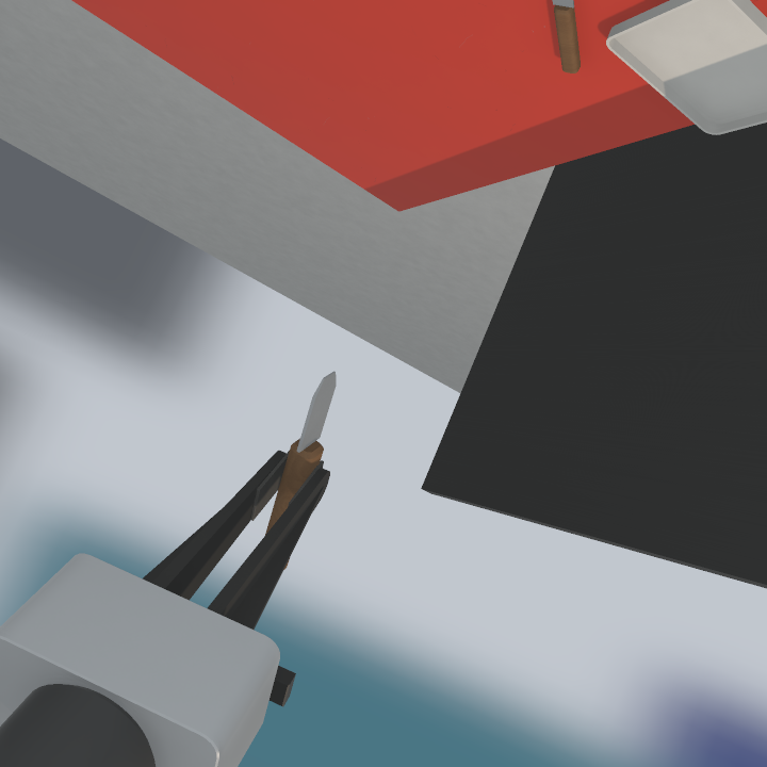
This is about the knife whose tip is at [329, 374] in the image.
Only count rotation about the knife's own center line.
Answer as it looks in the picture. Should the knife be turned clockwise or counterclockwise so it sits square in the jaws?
Counterclockwise
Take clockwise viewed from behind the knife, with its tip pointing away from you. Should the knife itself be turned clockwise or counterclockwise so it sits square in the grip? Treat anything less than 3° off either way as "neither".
Clockwise
